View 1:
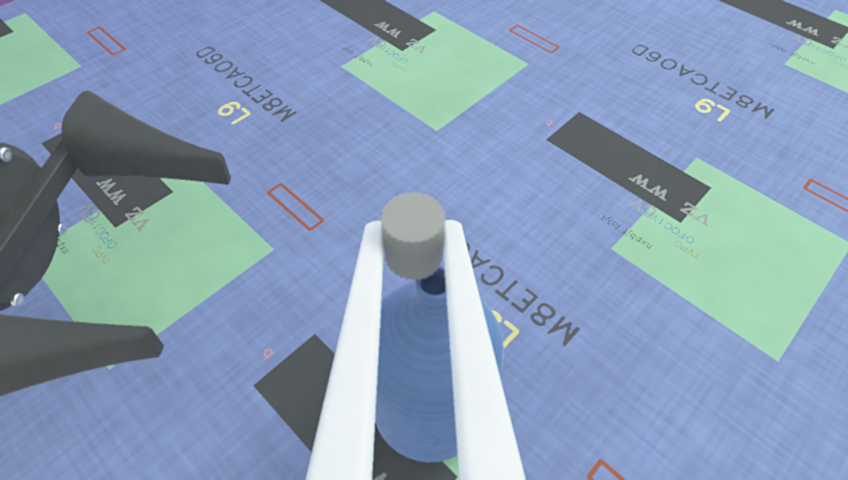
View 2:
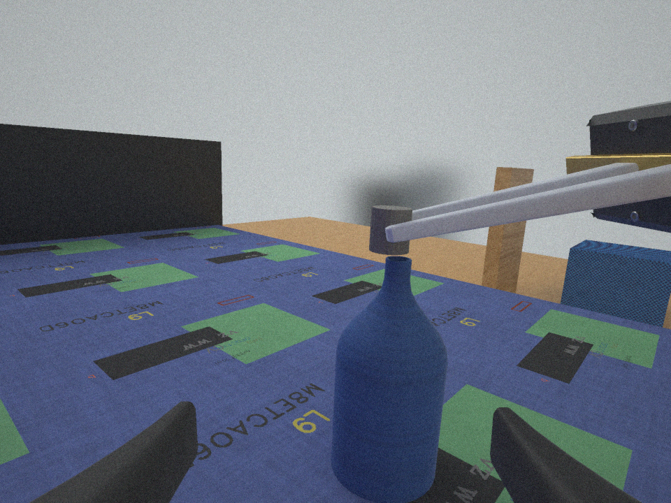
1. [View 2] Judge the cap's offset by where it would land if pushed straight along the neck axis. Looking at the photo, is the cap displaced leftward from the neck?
Yes
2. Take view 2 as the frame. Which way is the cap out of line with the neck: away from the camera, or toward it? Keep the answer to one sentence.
It is out of line toward the camera.
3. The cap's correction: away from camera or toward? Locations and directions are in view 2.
Away from the camera.
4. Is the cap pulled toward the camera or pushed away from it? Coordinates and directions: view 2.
pulled
